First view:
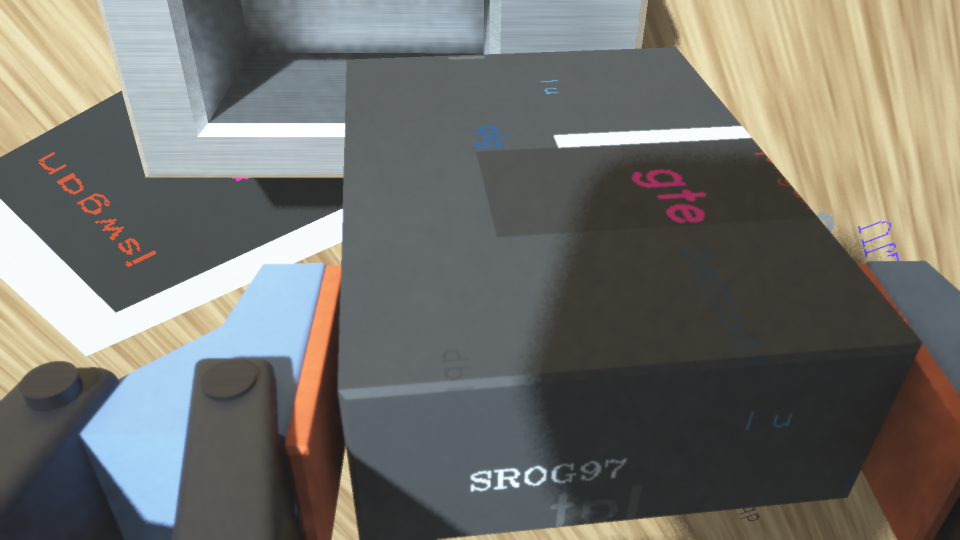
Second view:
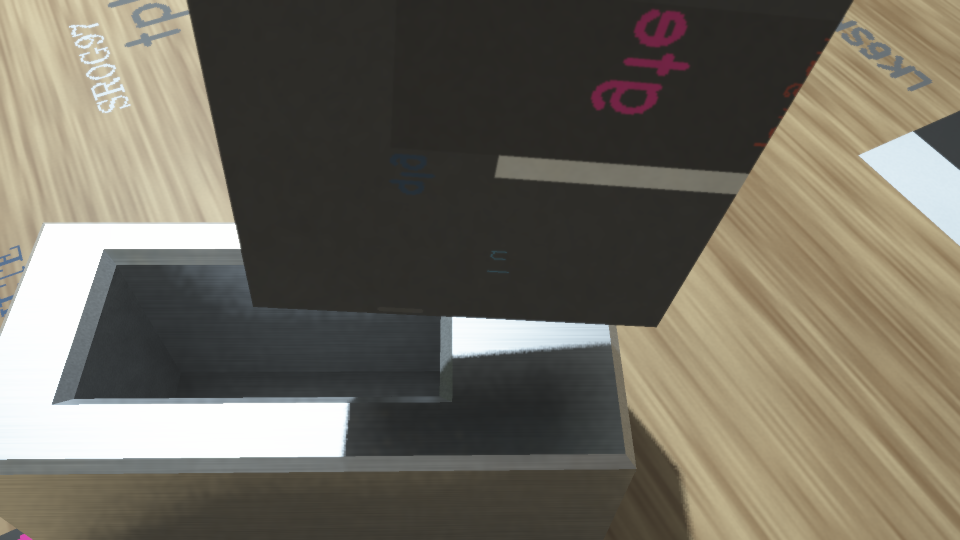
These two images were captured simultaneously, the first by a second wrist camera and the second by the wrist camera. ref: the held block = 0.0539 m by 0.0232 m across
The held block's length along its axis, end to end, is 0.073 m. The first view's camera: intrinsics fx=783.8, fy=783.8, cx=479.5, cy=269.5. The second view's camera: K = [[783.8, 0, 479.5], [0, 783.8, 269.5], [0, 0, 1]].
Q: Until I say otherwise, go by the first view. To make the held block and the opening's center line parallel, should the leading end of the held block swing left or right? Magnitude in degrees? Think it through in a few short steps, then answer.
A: Leading end at [511, 116]
50 mm back along its center line: [575, 304]
If it were straight, that would be at [534, 297]
The difference has a component of 43.0 px right
At about 8.18 px/mm, that's 43.0 / 8.18 = 5.3 mm
Its rear end leans asin(5.3 / 50) = 6° that way, so its leading end points left
So: 6 degrees right
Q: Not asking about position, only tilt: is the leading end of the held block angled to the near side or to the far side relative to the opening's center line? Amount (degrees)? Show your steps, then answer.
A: Leading end at [511, 116]
50 mm back along its center line: [575, 304]
If it were straight, that would be at [534, 297]
The difference has a component of 4.0 px to the far side
At about 6.65 px/mm, that's 4.0 / 6.65 = 0.6 mm
Its rear end leans asin(0.6 / 50) = 1° that way, so its leading end points to the near side
So: 1 degree to the near side
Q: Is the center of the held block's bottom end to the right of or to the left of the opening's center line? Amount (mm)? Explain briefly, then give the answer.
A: Leading end at [511, 116], opening at [341, 66]
Gap along the axis ≈ 20.2 mm
Pushed straight in, it lands at [506, 71]
Its miss has a component of 164.6 px right
Scale that way ≈ 5.26 px/mm
Offset = 164.6 / 5.26 = 31.3 mm
So: 31.3 mm right
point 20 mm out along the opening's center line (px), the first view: [327, 111]
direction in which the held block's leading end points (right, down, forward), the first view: [-0.12, -0.61, 0.79]
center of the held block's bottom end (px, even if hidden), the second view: [460, 249]
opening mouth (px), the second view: [267, 320]
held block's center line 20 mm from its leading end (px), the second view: [476, 152]
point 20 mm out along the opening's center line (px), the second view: [238, 245]
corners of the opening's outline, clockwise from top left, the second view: [112, 258], [441, 257], [439, 390], [68, 392]
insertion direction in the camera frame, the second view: [-0.02, 0.59, 0.81]
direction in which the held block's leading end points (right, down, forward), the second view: [-0.12, 0.57, 0.82]
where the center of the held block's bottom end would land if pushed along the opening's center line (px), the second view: [460, 325]
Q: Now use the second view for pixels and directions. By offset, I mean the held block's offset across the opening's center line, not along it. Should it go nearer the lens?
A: No
